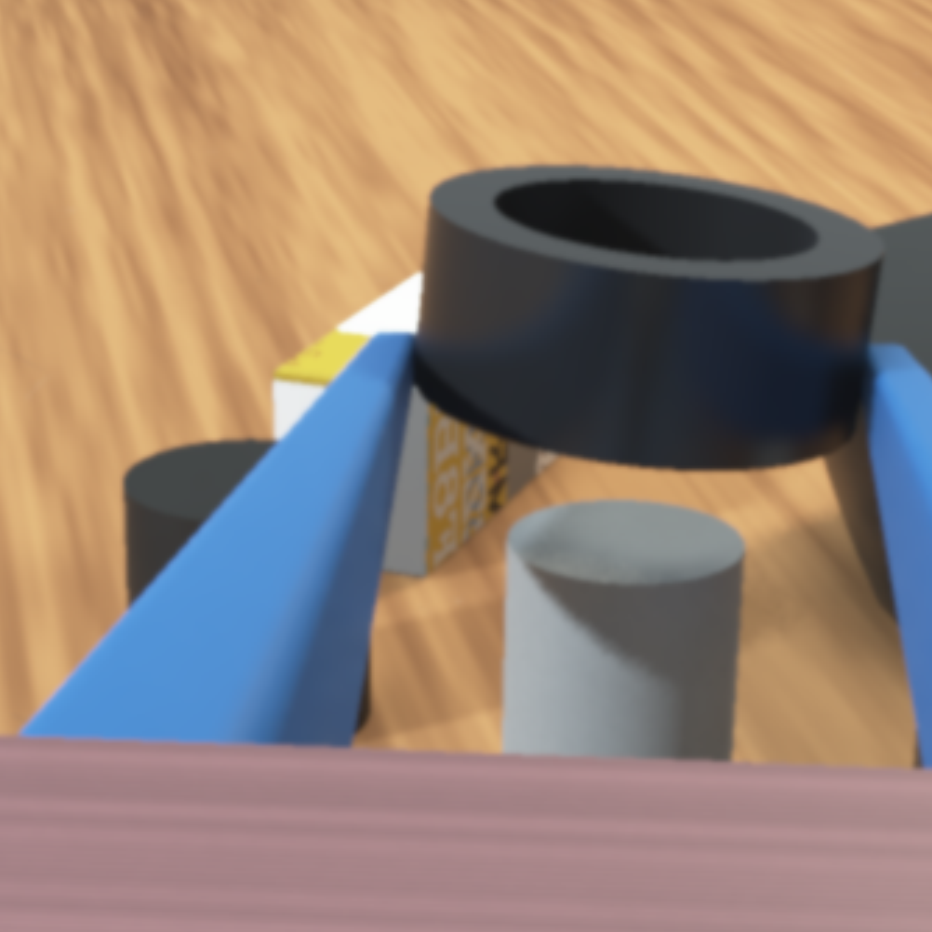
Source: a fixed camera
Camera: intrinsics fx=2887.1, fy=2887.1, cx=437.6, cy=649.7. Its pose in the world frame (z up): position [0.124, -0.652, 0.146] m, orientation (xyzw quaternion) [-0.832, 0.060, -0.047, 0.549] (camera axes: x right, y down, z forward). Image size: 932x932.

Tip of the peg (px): (626, 540)
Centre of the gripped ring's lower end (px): (632, 400)
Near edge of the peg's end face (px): (624, 584)
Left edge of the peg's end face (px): (507, 535)
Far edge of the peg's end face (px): (627, 499)
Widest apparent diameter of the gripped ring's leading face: 446 px
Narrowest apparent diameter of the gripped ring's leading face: 126 px
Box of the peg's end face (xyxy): [507, 499, 744, 584]
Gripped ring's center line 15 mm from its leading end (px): (656, 219)
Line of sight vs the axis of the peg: 69°
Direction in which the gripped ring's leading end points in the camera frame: [-0.10, 0.92, 0.37]
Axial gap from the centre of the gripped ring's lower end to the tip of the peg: 10 mm
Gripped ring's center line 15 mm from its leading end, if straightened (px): (640, 220)
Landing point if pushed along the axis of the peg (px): (628, 512)

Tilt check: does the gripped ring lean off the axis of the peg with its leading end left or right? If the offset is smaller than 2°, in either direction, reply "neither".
Left

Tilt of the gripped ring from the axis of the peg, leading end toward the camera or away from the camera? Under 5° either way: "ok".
ok

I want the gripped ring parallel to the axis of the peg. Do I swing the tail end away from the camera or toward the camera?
Toward

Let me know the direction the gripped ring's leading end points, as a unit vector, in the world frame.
[-0.09, -0.01, -1.00]

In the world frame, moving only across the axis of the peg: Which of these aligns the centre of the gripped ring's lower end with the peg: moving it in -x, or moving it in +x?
-x

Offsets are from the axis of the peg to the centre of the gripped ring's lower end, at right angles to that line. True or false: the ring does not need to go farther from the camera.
True

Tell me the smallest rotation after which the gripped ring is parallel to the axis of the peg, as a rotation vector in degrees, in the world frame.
[1, -5, 0]
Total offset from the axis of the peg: 7 mm
